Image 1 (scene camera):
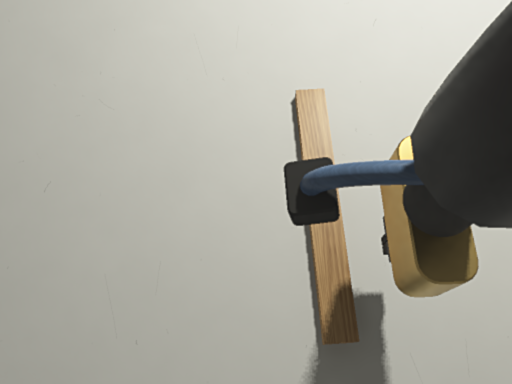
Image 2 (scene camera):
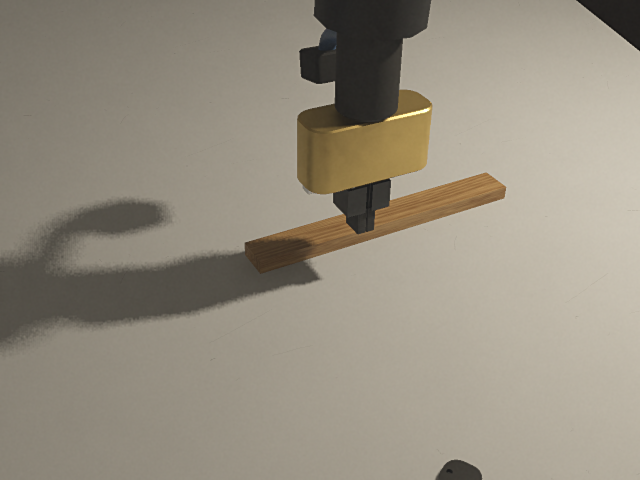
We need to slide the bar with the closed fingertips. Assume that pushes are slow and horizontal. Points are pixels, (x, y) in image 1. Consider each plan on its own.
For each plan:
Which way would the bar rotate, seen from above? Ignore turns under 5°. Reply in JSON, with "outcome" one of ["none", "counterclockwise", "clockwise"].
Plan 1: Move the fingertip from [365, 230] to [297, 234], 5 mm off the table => {"outcome": "clockwise"}
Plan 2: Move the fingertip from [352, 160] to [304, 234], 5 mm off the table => {"outcome": "none"}
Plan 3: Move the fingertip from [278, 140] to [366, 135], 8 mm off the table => {"outcome": "clockwise"}
